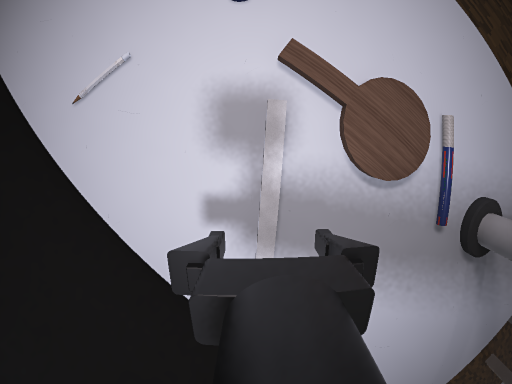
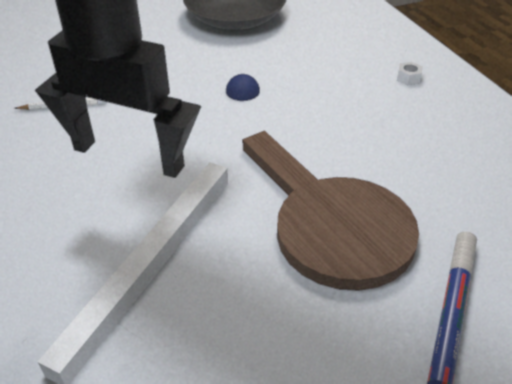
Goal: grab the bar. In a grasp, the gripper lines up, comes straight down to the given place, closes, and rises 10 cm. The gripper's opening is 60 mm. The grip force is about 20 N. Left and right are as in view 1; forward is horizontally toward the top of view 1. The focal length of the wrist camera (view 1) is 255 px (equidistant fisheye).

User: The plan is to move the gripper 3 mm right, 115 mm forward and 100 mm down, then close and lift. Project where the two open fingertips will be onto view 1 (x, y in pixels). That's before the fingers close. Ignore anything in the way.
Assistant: (237, 95) and (296, 95)

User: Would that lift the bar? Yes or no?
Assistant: No

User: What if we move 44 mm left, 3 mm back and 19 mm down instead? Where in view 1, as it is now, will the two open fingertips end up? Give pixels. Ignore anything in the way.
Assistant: (172, 234) and (250, 235)

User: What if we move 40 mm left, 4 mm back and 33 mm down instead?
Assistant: (180, 230) and (254, 230)

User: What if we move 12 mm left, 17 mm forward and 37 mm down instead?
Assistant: (214, 203) and (290, 202)

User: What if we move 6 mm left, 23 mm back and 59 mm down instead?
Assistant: (226, 242) and (292, 241)
